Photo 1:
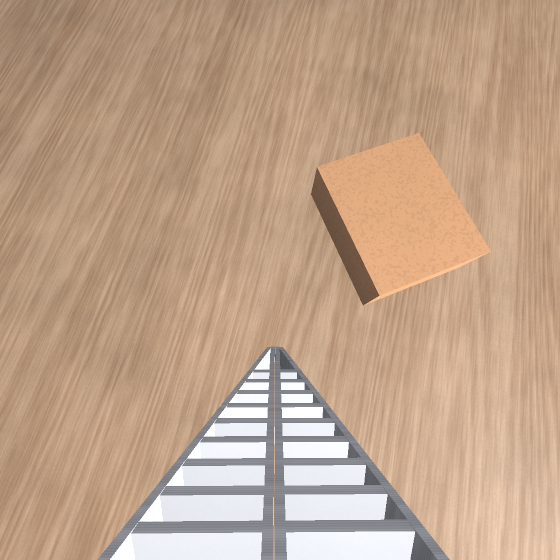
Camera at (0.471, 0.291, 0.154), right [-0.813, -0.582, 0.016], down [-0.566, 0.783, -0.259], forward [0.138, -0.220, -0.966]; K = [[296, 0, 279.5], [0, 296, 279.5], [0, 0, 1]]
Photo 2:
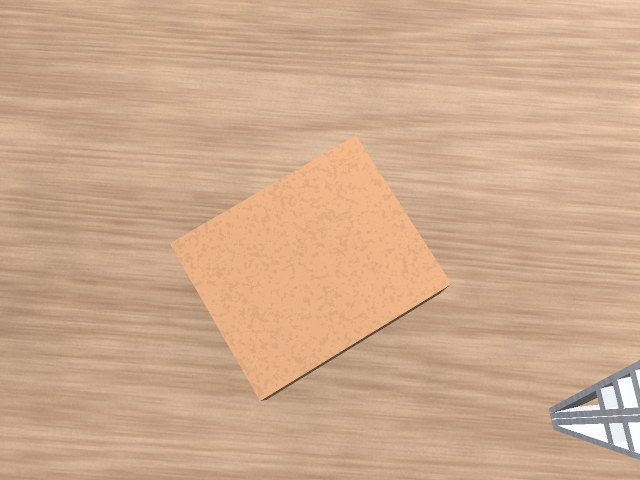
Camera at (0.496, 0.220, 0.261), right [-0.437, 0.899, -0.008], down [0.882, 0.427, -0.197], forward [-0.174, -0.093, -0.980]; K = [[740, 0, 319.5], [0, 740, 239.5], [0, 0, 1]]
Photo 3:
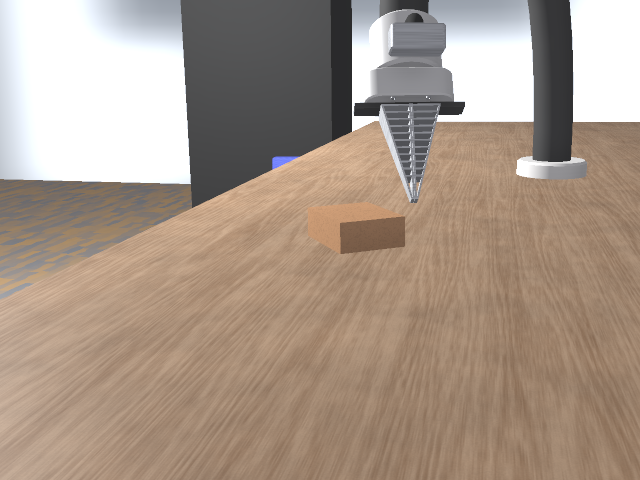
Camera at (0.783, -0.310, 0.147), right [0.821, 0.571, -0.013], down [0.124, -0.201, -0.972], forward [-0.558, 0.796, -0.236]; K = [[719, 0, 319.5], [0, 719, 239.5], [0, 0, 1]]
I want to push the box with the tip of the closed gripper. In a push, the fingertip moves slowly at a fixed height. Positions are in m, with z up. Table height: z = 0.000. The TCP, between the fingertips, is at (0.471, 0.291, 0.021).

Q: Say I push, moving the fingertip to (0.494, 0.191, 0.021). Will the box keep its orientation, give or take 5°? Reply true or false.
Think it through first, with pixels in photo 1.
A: The push goes from (274, 357) to (351, 170).
In photo 1, it goes mostly up.
The center of mass is at (390, 219). Projected to the push's height, it's at (397, 212).
The push's line passes left of the center of mass.
Pushing up, left of the center of mass, turns it clockwise.
Answer: false
